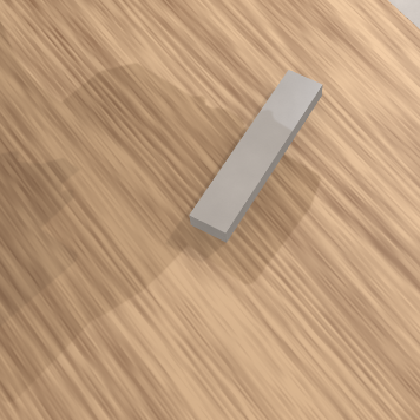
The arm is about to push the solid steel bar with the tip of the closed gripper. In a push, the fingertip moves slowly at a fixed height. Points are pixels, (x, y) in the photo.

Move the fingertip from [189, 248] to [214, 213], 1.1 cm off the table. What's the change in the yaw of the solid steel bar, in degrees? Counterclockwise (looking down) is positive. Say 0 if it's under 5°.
0
